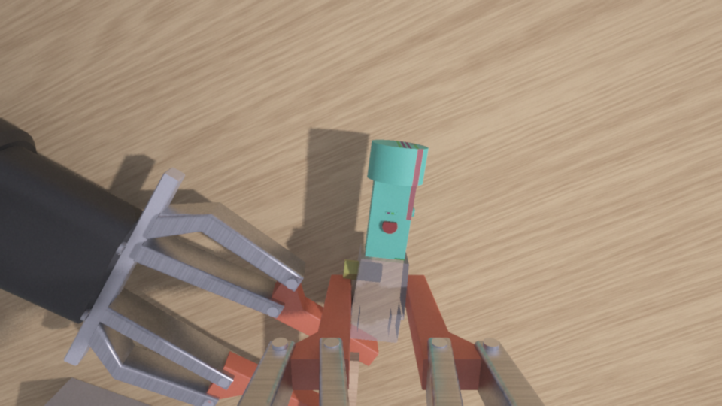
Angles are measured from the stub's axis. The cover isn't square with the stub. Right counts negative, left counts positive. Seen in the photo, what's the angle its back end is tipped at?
-3°
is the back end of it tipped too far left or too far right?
right
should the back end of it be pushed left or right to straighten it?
left
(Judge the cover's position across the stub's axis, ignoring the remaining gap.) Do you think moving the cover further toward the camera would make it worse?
No
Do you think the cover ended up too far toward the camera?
No
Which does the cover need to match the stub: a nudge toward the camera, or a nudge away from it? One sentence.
It needs a nudge toward the camera.
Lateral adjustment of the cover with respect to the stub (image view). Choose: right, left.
Left
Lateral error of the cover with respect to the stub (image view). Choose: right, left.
Right
